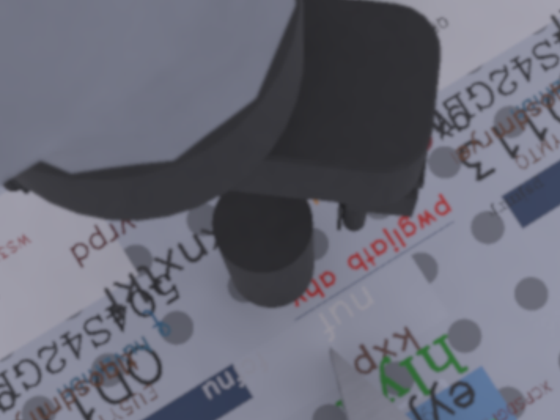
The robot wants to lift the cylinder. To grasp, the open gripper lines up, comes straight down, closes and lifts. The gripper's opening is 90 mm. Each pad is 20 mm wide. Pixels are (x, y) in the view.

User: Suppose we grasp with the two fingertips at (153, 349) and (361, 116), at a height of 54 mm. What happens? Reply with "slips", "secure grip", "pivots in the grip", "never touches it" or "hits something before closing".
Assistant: secure grip
